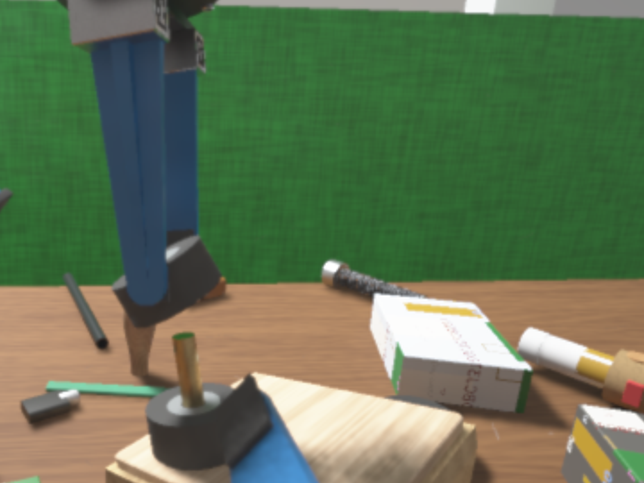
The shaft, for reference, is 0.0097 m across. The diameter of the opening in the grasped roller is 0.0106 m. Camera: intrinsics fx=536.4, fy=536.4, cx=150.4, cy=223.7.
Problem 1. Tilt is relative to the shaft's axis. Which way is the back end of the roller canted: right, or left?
It's canted left.

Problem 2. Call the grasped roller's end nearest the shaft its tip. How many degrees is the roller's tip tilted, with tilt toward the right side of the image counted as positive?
22°

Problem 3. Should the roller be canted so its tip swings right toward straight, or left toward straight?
Left
